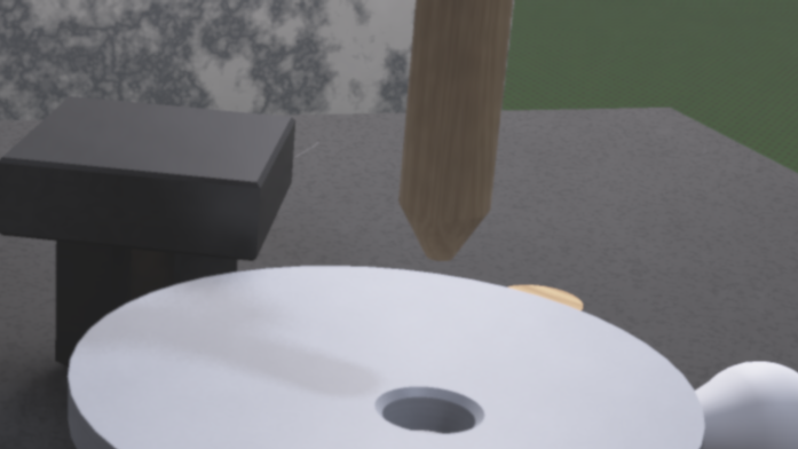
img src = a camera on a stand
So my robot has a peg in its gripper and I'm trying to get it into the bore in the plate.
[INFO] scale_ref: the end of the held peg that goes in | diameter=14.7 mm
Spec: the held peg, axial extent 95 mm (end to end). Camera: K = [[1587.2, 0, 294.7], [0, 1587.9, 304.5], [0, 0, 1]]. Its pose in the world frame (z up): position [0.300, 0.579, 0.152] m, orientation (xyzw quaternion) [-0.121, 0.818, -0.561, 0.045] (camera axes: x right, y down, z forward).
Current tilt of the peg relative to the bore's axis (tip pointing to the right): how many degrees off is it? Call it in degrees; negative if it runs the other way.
0
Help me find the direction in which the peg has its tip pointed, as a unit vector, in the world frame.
[0.00, 0.00, -1.00]
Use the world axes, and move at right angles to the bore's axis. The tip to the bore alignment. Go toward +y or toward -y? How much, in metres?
0.001 m +y
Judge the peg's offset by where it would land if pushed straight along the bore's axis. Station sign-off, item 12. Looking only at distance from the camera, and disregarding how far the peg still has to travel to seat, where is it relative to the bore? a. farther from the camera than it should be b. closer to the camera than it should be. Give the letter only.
a
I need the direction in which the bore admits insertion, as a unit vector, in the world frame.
[0.00, 0.00, -1.00]
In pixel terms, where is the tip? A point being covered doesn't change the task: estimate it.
(439, 256)
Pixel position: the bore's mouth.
(429, 409)
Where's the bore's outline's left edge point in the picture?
(382, 404)
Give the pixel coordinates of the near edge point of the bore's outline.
(427, 429)
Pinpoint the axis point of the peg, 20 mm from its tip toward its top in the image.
(451, 136)
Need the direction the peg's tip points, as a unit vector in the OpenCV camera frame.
[-0.06, 0.93, 0.37]
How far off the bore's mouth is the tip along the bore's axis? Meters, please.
0.026 m
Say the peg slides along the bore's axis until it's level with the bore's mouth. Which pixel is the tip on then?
(424, 405)
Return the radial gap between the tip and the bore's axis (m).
0.002
